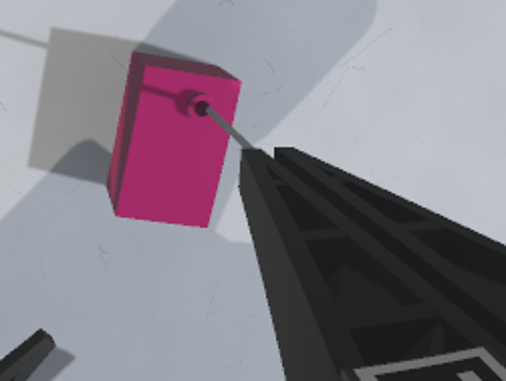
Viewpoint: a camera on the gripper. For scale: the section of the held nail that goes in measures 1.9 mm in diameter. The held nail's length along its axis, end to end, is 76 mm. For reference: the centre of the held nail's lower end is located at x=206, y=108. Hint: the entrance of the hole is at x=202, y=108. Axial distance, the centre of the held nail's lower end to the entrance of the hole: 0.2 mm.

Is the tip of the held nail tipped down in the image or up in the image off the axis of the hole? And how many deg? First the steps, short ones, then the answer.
Tip at x=206, y=108
30 mm back along its center line: x=235, y=135
If it were straight, that would be at x=235, y=135
The difference has a component of 0.0 px up in the image
At about 3.91 px/mm, that's 0.0 / 3.91 = 0.0 mm
Its tail end leans asin(0.0 / 30) = 0° that way
So: 0°

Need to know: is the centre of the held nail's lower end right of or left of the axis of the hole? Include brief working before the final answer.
Tip at x=206, y=108, hole at x=202, y=108
Gap along the axis ≈ 0.2 mm
Pushed straight in, it lands at x=206, y=107
Its miss has a component of 4.3 px right
Scale that way ≈ 3.34 px/mm
Offset = 4.3 / 3.34 = 1.3 mm
So: Right

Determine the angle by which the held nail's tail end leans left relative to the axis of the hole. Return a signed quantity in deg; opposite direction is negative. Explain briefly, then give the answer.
Tip at x=206, y=108
30 mm back along its center line: x=235, y=135
If it were straight, that would be at x=235, y=135
The difference has a component of 0.0 px left
At about 3.83 px/mm, that's 0.0 / 3.83 = 0.0 mm
Its tail end leans asin(0.0 / 30) = 0° that way
So: 0
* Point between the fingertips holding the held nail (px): x=265, y=167
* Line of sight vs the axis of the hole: 19°
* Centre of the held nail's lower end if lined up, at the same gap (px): x=202, y=108
